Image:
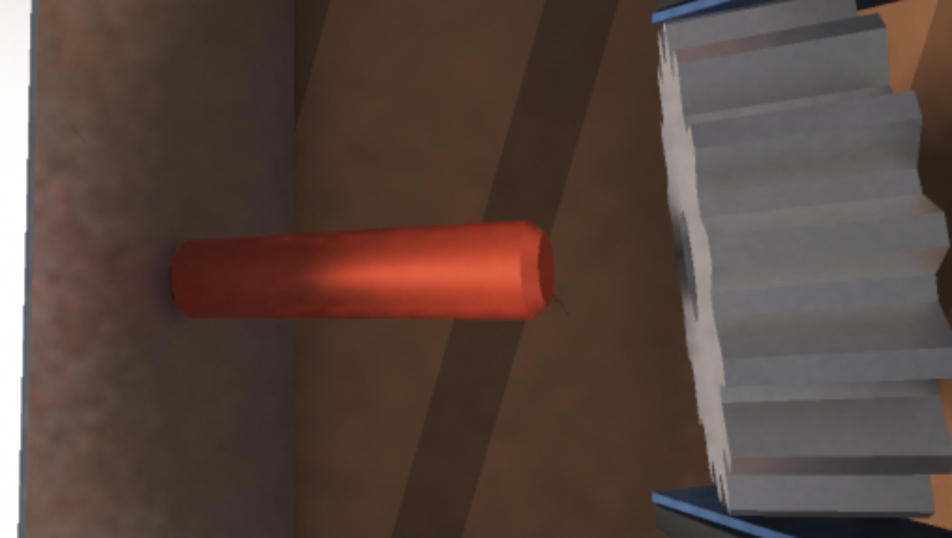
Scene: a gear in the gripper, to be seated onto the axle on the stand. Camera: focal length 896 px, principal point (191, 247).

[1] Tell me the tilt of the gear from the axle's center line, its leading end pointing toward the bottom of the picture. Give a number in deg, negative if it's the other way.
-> 4.1
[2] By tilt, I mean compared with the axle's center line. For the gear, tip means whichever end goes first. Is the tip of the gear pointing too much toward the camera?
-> Yes
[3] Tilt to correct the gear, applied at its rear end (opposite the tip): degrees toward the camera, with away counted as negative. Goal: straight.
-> 8.0°
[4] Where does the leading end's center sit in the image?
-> (689, 265)
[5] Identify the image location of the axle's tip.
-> (546, 268)
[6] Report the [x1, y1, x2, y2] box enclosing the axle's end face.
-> [538, 232, 554, 305]
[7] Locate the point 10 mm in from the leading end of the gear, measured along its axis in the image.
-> (808, 254)
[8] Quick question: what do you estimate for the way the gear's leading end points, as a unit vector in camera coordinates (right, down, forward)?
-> [-0.90, 0.11, 0.43]
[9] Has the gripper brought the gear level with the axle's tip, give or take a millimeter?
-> No
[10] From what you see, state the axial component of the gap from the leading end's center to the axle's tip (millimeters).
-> 13.6 mm
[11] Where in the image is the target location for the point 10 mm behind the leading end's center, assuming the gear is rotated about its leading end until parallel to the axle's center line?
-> (810, 262)
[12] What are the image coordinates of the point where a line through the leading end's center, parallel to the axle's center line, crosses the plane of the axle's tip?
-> (546, 269)
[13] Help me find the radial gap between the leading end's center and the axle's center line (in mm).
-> 0.2 mm
